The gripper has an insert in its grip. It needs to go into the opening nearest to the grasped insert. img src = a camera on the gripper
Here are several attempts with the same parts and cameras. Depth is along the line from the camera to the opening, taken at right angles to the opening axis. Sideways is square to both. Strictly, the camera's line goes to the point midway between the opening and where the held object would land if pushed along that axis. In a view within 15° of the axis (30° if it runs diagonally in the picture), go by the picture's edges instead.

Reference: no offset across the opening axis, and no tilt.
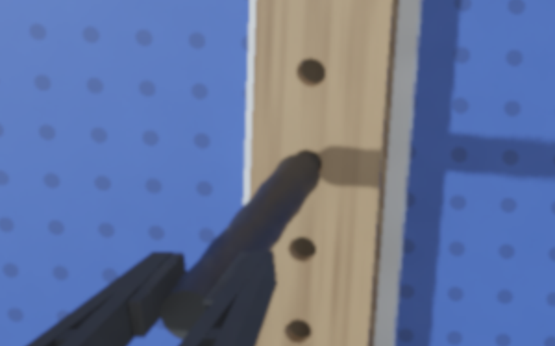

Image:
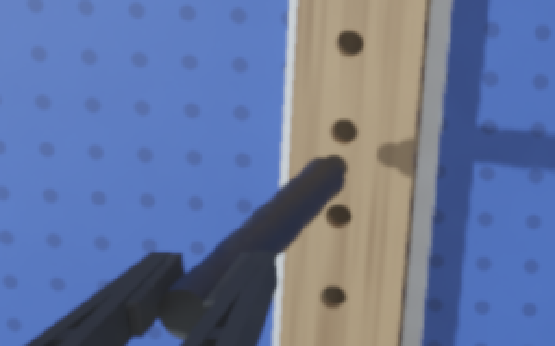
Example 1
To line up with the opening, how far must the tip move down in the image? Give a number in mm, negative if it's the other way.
-4.8
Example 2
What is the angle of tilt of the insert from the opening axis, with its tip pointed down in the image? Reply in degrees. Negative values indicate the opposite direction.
-0.8
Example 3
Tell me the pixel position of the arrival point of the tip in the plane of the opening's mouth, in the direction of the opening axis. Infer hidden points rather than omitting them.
(347, 151)

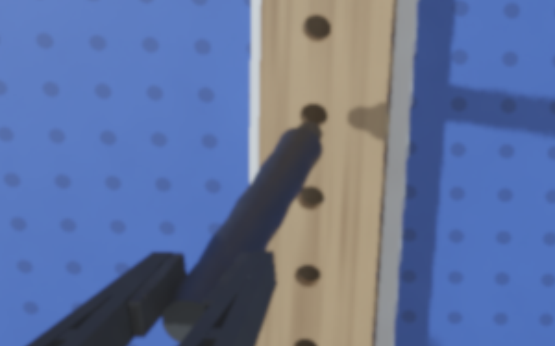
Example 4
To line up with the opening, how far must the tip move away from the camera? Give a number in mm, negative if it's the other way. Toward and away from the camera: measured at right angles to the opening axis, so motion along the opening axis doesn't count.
0.7
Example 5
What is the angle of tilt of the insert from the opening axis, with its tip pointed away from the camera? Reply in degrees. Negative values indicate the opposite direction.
-5.2
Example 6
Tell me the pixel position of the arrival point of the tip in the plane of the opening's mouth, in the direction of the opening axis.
(319, 115)

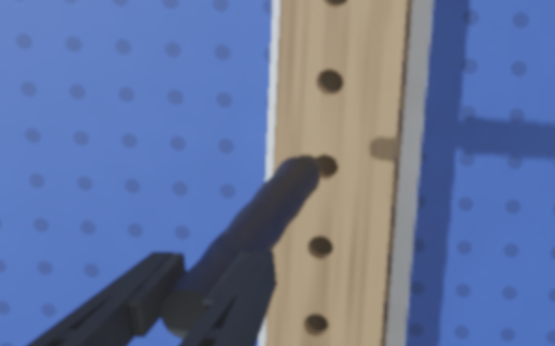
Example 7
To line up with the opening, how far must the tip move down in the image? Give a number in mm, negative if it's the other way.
5.8
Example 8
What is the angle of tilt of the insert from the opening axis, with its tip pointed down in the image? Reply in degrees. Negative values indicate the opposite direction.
0.0
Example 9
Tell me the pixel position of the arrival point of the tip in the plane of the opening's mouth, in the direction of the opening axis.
(323, 144)

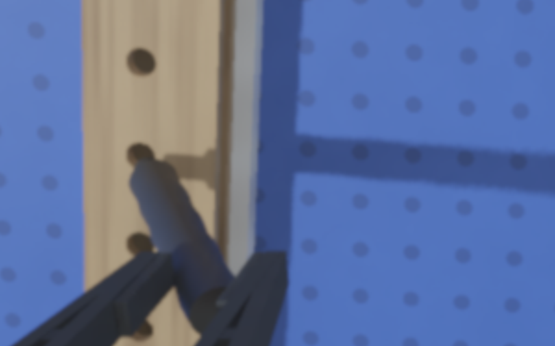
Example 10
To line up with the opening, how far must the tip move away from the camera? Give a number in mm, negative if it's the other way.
1.2
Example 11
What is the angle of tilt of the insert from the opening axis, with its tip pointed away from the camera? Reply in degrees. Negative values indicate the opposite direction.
26.0
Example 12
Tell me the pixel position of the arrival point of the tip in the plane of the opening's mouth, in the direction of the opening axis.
(154, 164)
